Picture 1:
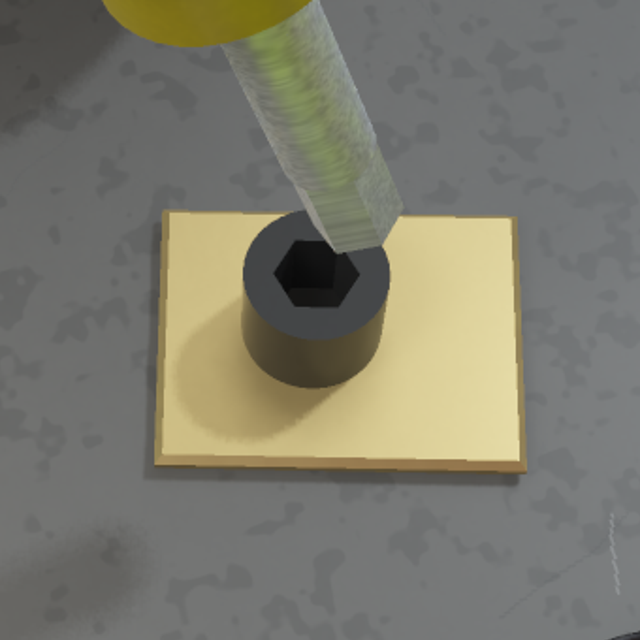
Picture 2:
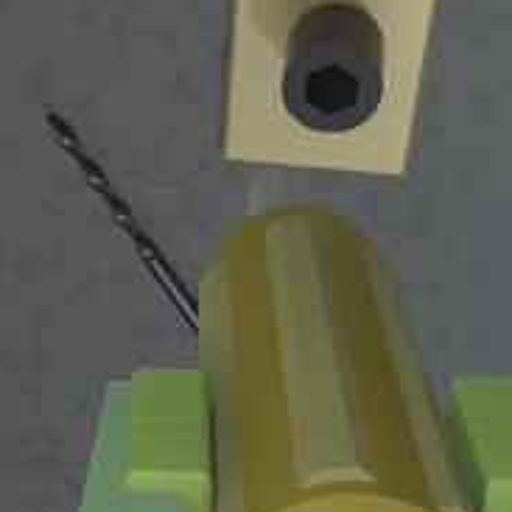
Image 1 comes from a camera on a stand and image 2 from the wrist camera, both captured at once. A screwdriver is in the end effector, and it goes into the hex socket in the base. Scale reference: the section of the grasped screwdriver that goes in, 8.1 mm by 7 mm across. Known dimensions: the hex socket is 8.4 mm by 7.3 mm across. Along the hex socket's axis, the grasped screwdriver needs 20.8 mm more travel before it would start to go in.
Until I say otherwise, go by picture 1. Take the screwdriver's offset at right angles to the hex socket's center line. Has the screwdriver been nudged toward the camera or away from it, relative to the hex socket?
Toward it

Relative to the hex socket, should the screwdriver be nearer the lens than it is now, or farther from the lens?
Farther

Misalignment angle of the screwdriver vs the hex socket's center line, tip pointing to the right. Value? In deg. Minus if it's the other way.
19.2

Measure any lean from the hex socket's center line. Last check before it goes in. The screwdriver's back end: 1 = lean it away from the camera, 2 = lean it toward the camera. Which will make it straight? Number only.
2

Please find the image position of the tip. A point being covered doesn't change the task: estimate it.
[360, 219]

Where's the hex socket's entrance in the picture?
[316, 273]

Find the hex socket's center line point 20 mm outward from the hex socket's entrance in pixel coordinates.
[327, 163]

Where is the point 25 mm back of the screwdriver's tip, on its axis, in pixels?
[274, 33]

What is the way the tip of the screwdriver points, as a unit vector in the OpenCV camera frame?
[0.32, 0.43, 0.84]

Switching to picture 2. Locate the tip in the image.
[277, 191]

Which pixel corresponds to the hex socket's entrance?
[331, 89]

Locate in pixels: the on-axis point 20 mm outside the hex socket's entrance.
[324, 174]

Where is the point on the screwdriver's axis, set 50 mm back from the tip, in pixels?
[301, 340]

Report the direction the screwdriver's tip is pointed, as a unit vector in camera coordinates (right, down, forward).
[0.02, -0.52, 0.85]

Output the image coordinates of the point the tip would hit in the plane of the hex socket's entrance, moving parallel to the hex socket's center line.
[287, 103]

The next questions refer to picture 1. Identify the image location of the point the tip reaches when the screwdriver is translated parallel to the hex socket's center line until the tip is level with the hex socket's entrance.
[345, 330]

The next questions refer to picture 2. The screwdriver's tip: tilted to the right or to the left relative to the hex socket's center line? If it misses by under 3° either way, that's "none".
left

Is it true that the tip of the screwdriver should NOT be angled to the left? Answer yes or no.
yes

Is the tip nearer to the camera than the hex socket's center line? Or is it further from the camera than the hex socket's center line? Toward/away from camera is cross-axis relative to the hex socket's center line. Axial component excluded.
further

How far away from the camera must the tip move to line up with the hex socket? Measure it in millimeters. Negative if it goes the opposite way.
-2.7
